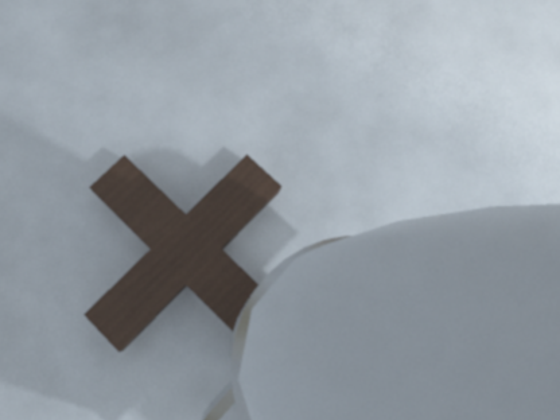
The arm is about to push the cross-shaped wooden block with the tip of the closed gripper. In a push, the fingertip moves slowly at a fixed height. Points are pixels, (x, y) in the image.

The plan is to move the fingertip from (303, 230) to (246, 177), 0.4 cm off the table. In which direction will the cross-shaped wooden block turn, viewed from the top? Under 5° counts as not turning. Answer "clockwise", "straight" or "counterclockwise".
counterclockwise
